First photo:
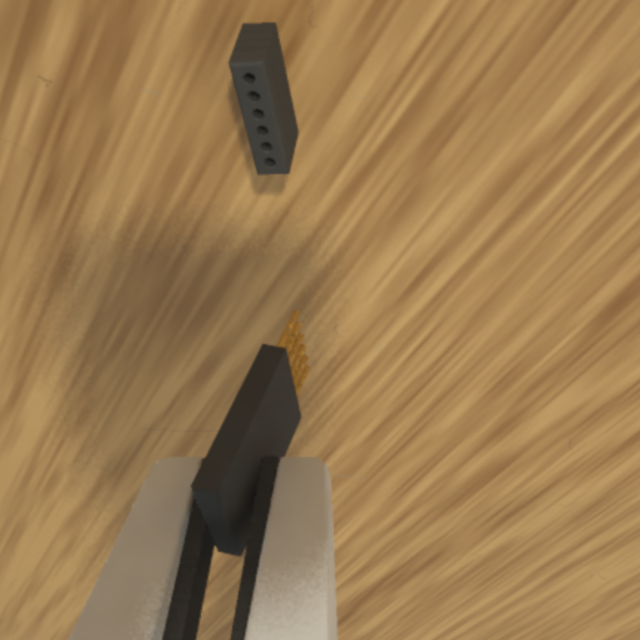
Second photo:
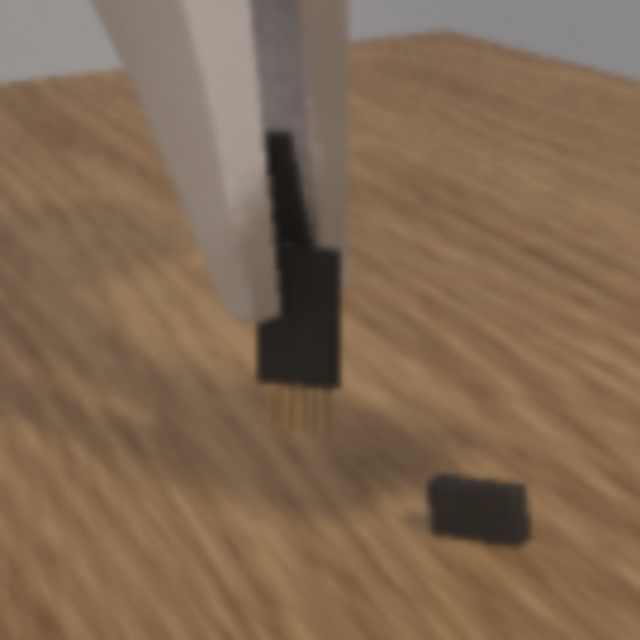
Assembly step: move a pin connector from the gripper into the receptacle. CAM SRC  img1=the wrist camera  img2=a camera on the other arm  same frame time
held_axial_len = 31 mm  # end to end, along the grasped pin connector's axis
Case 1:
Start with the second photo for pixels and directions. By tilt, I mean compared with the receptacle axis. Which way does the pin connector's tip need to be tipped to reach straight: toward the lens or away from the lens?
Away from the lens, by 10°.

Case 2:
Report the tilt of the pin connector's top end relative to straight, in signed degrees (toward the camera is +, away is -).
-10°

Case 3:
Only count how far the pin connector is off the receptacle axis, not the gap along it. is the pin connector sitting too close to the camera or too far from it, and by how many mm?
too far from the camera, 23.5 mm

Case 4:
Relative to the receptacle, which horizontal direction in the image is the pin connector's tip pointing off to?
Left

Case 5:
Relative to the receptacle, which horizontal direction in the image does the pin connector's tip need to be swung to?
Right

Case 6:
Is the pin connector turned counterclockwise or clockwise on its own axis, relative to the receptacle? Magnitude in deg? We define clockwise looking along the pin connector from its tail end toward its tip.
3° clockwise

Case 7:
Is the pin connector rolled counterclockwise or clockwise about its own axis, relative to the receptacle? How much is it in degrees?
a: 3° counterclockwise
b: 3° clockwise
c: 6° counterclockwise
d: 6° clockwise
b

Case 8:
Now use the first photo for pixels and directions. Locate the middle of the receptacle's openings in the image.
(260, 122)

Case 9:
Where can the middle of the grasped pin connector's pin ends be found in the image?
(302, 340)

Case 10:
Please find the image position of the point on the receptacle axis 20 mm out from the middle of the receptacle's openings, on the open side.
(229, 227)

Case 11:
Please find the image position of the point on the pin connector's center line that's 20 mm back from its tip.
(251, 450)

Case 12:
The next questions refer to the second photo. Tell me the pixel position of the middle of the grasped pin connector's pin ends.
(298, 431)

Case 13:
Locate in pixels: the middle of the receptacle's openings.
(475, 481)

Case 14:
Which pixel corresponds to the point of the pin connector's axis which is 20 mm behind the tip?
(298, 313)

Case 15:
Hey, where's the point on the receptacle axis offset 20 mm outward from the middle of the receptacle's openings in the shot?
(460, 364)

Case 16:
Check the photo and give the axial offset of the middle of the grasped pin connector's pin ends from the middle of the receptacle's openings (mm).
4.9

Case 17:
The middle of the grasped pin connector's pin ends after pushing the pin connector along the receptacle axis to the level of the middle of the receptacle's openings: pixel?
(302, 458)

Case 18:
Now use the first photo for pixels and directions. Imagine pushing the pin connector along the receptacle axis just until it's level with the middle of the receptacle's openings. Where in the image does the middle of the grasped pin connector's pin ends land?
(306, 316)

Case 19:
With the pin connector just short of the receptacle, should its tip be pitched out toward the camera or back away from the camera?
Back away from the camera

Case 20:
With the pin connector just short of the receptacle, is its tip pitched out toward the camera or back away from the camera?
Out toward the camera
